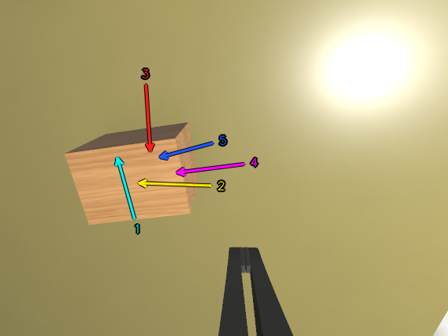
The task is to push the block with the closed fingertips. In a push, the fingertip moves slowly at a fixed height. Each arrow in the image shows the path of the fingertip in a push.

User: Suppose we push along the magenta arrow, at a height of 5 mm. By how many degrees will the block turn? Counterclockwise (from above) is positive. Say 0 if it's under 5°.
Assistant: -14
